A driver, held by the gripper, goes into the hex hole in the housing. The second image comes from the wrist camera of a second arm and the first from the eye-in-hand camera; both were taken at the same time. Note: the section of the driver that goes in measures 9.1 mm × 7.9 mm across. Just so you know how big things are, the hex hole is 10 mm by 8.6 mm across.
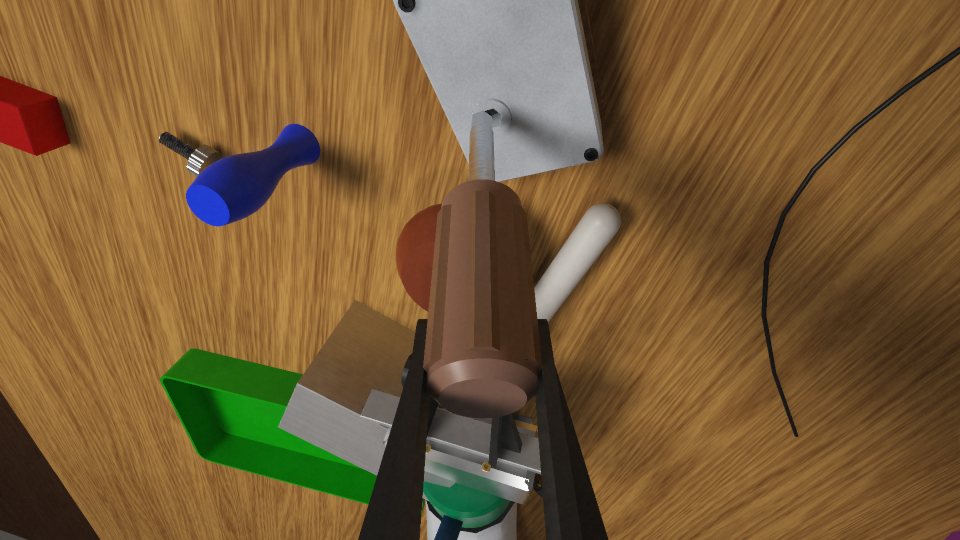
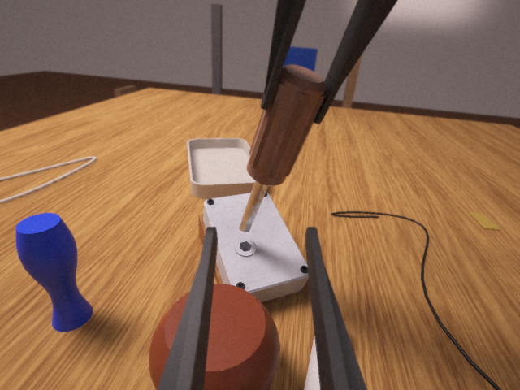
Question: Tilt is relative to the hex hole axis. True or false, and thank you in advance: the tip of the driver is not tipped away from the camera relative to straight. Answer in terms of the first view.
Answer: False

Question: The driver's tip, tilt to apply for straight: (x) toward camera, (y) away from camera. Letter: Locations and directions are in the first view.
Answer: x

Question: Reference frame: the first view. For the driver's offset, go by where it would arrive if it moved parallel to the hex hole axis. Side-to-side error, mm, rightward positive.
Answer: -4 mm

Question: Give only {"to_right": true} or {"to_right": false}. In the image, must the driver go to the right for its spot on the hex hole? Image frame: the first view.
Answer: {"to_right": true}

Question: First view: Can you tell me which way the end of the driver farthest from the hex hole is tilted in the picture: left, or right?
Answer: Right

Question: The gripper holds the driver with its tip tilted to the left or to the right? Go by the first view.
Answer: The tip is tilted to the left.

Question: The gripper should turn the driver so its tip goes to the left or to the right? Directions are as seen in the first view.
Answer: So the tip goes to the right.

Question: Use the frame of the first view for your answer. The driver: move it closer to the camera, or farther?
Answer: Farther

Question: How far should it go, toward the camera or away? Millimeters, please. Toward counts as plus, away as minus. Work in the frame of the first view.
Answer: -6 mm
